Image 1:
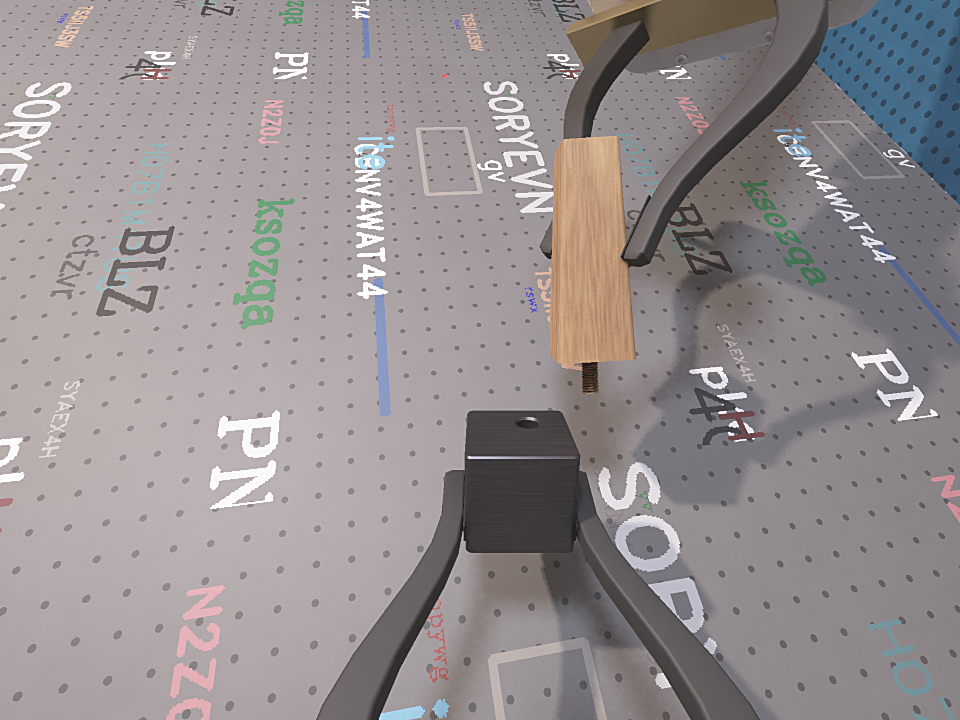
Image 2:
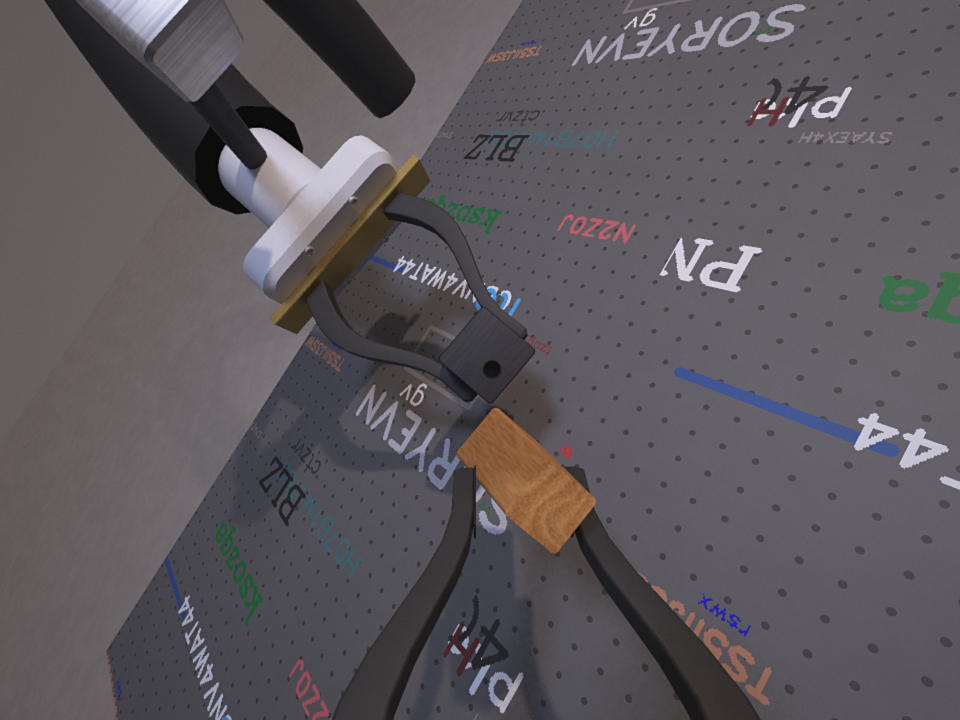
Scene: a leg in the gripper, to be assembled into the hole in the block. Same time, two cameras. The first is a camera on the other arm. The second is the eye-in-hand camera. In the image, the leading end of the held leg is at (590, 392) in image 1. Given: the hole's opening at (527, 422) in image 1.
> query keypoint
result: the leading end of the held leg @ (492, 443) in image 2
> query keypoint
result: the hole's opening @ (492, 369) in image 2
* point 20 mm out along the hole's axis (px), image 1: (529, 362)
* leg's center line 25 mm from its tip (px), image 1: (588, 322)

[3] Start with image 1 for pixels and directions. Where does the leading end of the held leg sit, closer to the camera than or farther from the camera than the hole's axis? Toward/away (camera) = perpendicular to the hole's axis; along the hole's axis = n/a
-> farther

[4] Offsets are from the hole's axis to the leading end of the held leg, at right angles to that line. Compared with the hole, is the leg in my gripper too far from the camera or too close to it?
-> It's too far from the camera.
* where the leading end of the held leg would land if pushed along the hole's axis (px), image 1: (589, 397)
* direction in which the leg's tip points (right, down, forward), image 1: [0.06, 0.99, 0.15]

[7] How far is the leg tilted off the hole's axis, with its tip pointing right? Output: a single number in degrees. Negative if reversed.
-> 5

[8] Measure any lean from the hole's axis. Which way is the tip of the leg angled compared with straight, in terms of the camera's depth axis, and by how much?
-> Toward the camera, 8°
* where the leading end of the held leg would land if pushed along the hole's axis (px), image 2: (492, 443)
